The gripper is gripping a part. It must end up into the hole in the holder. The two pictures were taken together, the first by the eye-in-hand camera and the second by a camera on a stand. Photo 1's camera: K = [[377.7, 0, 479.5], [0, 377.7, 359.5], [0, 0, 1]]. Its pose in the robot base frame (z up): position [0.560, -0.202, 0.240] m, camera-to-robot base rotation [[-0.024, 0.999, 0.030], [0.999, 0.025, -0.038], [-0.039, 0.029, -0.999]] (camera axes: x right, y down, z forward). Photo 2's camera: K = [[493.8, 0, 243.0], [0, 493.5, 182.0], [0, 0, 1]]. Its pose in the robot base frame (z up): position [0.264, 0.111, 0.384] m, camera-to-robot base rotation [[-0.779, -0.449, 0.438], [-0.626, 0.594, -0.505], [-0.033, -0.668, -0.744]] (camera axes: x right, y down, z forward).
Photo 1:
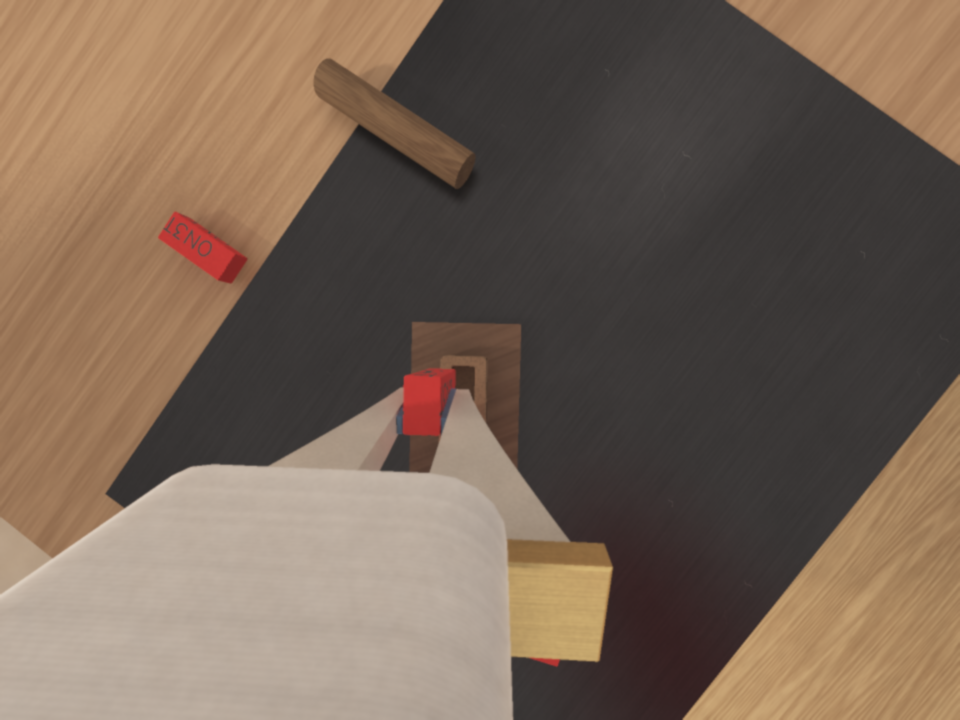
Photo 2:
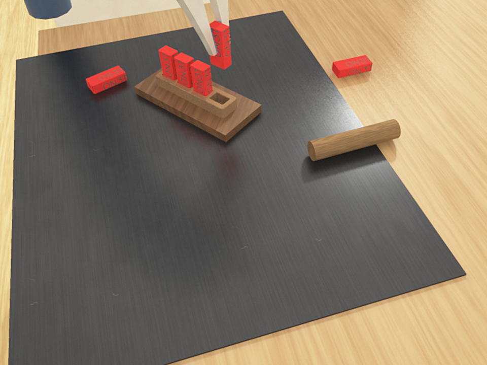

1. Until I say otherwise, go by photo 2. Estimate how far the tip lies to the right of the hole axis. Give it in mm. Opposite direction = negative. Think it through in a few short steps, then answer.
Tip at (221, 63), hole at (219, 98)
Gap along the axis ≈ 44.1 mm
Pushed straight in, it lands at (223, 95)
Its miss has a component of 4.4 px to the right
Scale that way ≈ 0.86 px/mm
Offset = 4.4 / 0.86 = 5.1 mm
So: 5.1
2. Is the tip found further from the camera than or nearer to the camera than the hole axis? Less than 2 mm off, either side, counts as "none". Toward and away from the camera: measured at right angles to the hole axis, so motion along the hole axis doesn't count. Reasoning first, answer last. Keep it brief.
Tip at (221, 63), hole at (219, 98)
Gap along the axis ≈ 44.1 mm
Pushed straight in, it lands at (223, 95)
Its miss has a component of 2.1 px further from the camera
Scale that way ≈ 0.54 px/mm
Offset = 2.1 / 0.54 = 3.9 mm
So: further
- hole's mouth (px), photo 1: (463, 384)
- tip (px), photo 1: (441, 390)
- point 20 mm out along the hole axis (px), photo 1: (459, 387)
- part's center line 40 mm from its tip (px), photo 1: (425, 403)
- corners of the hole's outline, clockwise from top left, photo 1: (451, 365), (475, 366), (474, 402), (451, 401)
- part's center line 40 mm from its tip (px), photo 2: (218, 31)
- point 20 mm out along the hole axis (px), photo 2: (218, 84)
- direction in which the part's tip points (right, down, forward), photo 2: [0.03, 0.67, 0.74]
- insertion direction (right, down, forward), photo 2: [0.03, 0.67, 0.74]
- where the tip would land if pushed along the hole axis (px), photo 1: (452, 382)
